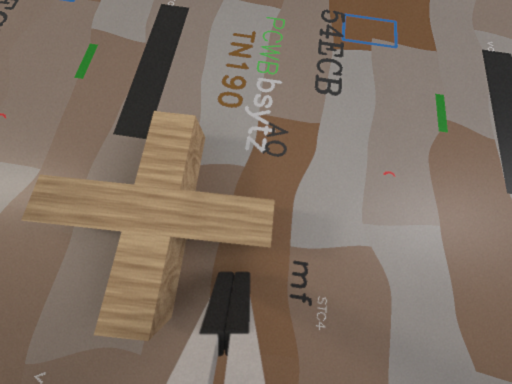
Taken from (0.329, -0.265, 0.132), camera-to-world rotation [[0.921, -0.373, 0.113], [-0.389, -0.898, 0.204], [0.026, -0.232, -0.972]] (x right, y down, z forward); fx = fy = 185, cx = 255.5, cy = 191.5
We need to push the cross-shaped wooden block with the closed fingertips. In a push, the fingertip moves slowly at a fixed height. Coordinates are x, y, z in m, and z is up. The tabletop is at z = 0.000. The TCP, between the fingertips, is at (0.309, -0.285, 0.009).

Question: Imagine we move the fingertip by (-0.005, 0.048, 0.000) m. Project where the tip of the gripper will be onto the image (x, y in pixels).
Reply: (200, 210)

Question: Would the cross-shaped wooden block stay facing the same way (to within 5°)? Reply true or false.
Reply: false

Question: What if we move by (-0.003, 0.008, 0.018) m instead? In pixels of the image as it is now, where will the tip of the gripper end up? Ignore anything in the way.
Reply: (220, 275)

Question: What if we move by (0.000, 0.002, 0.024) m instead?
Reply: (228, 287)

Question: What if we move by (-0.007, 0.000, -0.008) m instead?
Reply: (224, 282)

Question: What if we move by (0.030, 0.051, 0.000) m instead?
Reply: (247, 186)

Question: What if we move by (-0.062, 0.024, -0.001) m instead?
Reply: (124, 284)

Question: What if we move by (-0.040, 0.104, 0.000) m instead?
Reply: (127, 157)

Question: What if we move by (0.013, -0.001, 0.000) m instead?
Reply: (254, 273)
